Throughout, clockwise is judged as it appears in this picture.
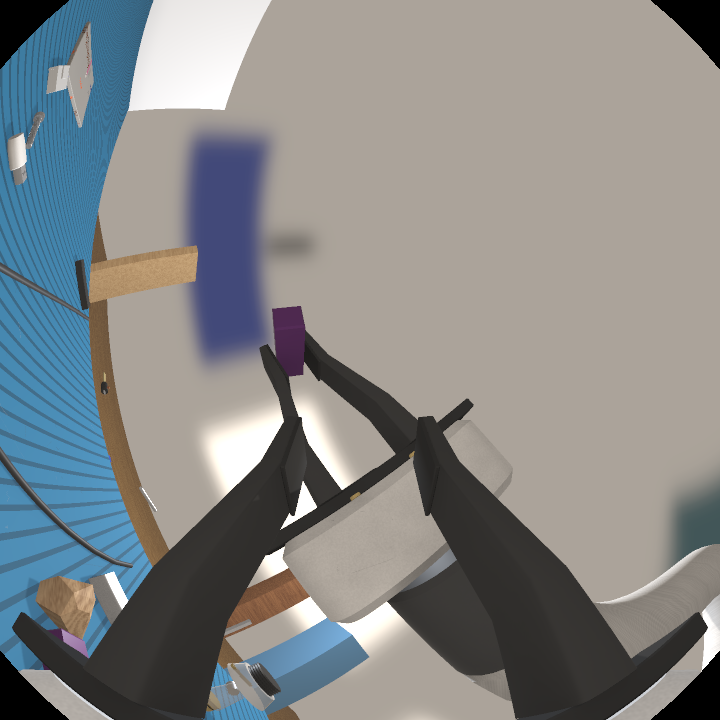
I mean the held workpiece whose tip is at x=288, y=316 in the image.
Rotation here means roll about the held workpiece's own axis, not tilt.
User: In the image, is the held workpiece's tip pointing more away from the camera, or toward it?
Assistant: toward

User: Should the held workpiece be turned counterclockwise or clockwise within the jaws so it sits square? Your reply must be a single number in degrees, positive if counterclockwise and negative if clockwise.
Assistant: 20.6
